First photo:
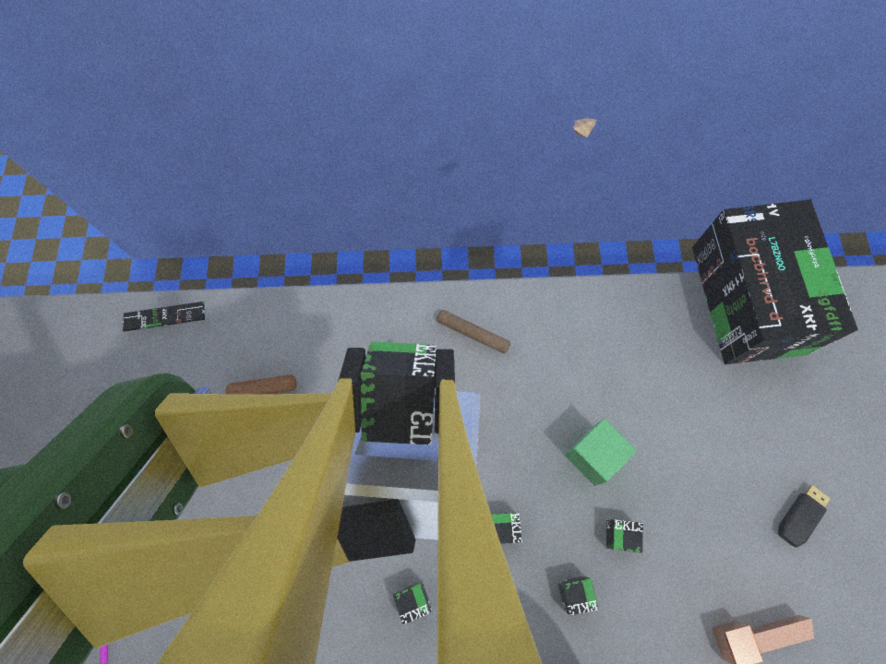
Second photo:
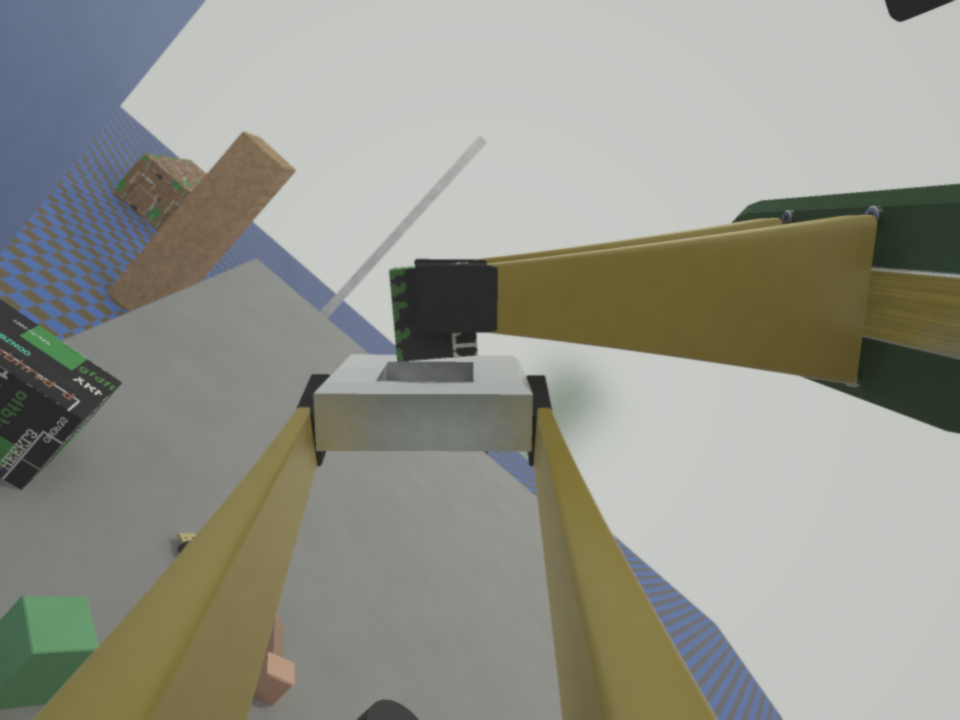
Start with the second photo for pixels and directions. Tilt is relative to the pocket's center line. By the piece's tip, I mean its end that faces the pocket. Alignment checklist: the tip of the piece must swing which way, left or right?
left
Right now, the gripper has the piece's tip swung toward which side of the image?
Right
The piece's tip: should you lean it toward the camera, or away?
away
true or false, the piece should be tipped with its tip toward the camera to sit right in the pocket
false
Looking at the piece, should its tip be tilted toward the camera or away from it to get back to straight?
away
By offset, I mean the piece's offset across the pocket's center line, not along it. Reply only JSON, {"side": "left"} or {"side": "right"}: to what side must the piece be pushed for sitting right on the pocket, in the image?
{"side": "left"}
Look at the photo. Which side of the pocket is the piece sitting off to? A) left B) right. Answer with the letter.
B
